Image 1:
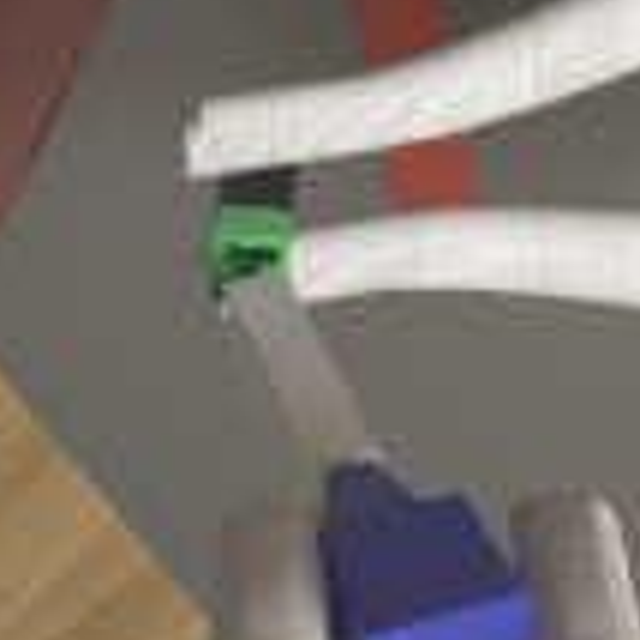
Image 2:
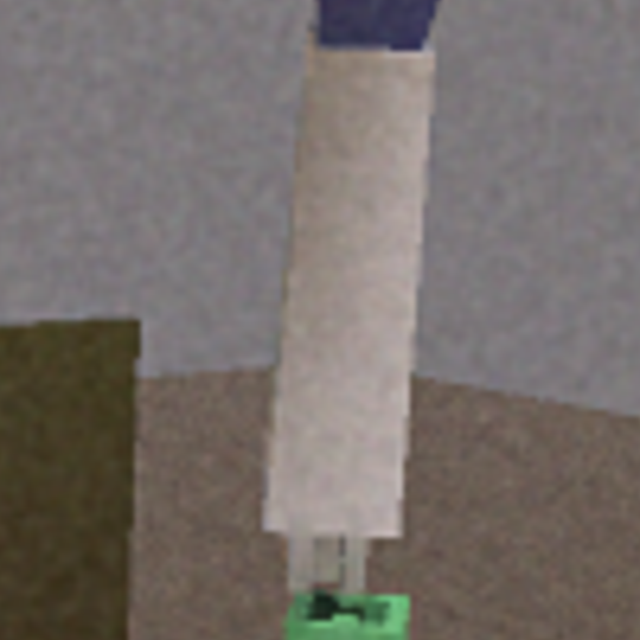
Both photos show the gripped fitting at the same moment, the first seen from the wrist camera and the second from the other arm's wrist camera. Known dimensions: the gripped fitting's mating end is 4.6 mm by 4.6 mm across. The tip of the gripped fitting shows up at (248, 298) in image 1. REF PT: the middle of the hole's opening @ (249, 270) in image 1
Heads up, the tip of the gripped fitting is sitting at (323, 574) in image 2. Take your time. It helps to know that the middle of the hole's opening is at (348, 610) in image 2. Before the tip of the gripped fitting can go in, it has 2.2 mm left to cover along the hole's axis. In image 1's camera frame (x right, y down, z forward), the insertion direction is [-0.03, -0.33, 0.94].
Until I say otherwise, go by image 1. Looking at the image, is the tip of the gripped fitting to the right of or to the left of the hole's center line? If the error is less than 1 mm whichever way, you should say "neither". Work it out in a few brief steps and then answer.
Leading end at (248, 298), hole at (249, 270)
Gap along the axis ≈ 2.2 mm
Pushed straight in, it lands at (249, 287)
Its miss has a component of 1.7 px to the right
Scale that way ≈ 10.78 px/mm
Offset = 1.7 / 10.78 = 0.2 mm
Answer: neither
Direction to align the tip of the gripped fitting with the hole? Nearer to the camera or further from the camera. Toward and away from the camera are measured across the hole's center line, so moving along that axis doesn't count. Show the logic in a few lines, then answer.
Image 1: leading end at (248, 298), hole at (249, 270)
Image 2: leading end at (323, 574), hole at (348, 610)
Let g be the gap along the axis, d the offset away from image 1's camera, and s the offset to the right in image 1
s ≈ 0.2 mm
In image 1 it looks 2.5 mm out along the axis: 0.46 g + 0.89 d = 2.5
In image 2 it looks 2.1 mm out along the axis: 0.95 g + 0.04 d - 0.31 s = 2.1
Solving: g = 2.2 mm, d = 1.7 mm
Answer: Nearer
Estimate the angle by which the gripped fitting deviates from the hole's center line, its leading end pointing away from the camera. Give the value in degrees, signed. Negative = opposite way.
5
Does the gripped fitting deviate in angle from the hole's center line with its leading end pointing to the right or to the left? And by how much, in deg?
15° left
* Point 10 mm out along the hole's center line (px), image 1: (244, 324)
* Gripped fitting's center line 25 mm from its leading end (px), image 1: (317, 430)
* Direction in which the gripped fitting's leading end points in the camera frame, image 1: [-0.30, -0.27, 0.91]
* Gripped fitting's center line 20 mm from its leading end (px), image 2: (348, 286)
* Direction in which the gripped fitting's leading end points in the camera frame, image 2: [-0.06, 0.92, 0.38]
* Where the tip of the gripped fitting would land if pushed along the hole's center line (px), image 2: (322, 608)
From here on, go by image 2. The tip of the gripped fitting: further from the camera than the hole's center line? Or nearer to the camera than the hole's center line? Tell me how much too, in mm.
0.0 mm
